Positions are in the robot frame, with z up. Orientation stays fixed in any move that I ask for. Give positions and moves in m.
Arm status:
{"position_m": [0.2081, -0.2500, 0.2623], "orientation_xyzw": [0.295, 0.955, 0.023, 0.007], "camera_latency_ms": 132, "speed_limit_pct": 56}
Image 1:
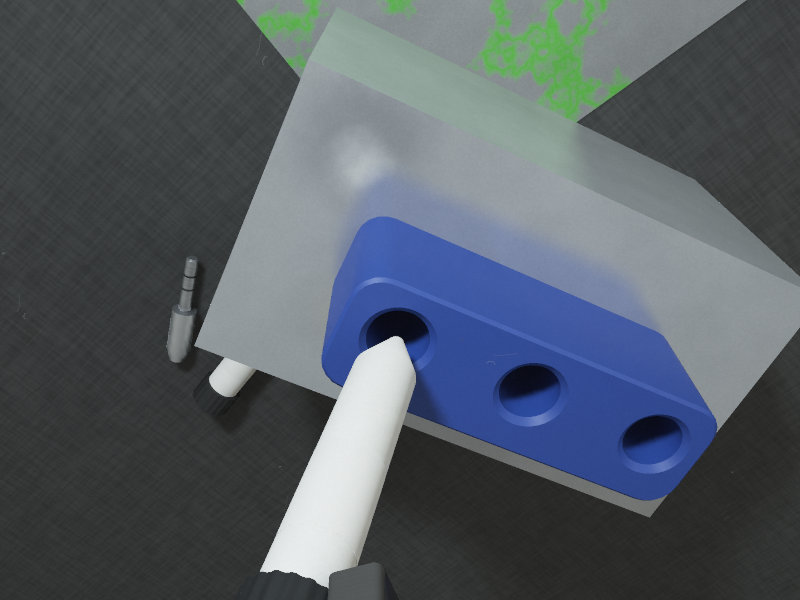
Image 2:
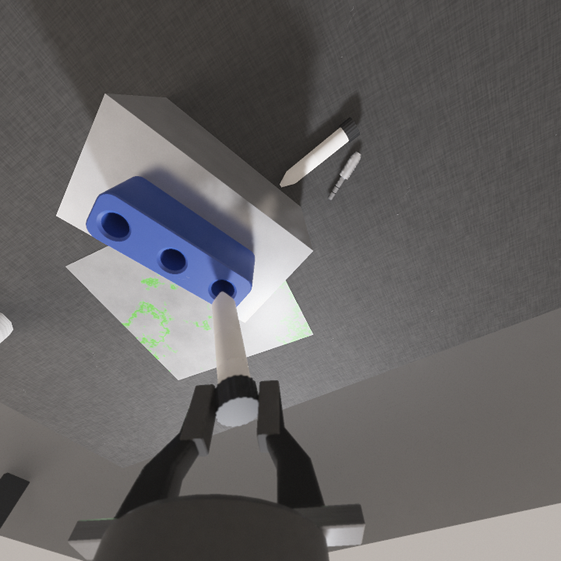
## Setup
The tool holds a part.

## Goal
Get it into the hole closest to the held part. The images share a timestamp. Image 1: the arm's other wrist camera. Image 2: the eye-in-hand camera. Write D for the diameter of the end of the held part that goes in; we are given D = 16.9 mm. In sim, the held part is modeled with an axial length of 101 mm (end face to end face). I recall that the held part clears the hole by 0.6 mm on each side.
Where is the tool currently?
[0.2081, -0.2500, 0.2623]
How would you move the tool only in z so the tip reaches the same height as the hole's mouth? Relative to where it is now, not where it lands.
[0.0000, 0.0000, -0.0022]
